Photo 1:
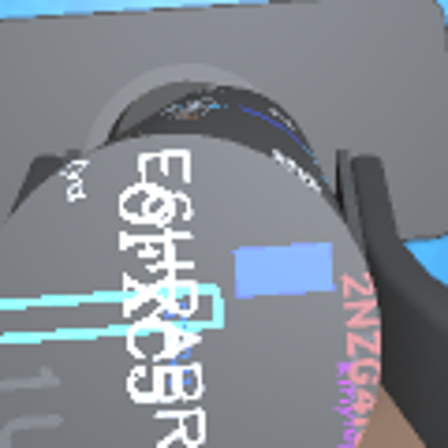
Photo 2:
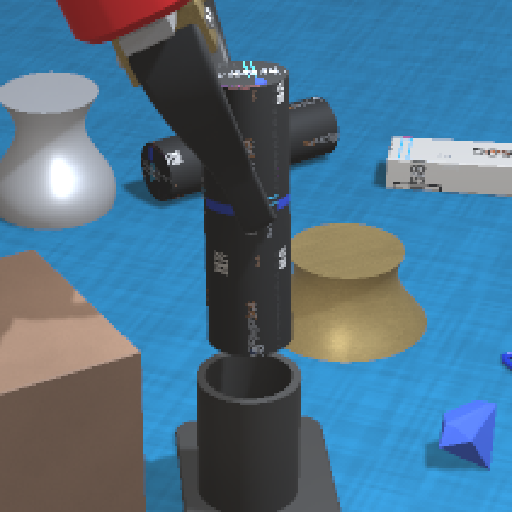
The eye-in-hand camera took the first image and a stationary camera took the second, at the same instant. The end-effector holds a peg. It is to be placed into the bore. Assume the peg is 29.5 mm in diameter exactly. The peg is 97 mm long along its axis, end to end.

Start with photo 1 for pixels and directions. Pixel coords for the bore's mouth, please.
(188, 168)
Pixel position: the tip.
(224, 177)
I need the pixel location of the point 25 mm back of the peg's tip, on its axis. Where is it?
(217, 199)
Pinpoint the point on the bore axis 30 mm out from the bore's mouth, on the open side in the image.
(191, 185)
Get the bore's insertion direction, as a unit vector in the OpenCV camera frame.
[-0.09, 0.11, 0.99]
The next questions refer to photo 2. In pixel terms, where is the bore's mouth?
(248, 375)
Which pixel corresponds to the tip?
(249, 337)
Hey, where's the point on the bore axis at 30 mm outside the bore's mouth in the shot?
(249, 302)
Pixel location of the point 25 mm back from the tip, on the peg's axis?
(248, 272)
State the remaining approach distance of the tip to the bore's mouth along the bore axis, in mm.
19 mm
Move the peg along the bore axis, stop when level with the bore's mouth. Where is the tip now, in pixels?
(249, 383)
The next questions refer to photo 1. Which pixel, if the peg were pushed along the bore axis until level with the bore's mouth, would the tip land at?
(218, 167)
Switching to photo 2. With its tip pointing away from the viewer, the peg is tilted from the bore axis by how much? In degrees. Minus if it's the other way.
-5.0
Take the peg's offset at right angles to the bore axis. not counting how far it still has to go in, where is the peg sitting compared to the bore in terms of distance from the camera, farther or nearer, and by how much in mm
nearer, 5 mm
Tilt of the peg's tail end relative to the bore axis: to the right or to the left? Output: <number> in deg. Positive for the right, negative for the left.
-1.6
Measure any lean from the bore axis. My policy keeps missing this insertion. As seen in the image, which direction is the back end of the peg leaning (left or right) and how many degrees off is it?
Left, 1.6 degrees
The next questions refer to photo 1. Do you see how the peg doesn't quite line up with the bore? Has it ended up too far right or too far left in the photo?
It's ended up too far right.
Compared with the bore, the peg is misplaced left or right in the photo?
Right
